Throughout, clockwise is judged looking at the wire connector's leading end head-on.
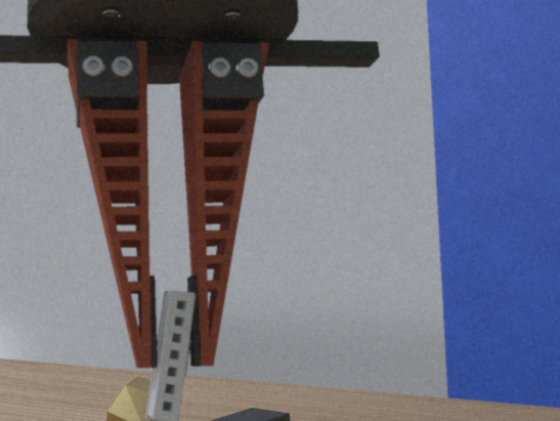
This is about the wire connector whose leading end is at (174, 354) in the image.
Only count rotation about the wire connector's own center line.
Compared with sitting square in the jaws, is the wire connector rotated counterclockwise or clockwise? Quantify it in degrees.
10° clockwise
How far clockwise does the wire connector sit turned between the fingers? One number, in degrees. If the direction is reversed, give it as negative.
+10
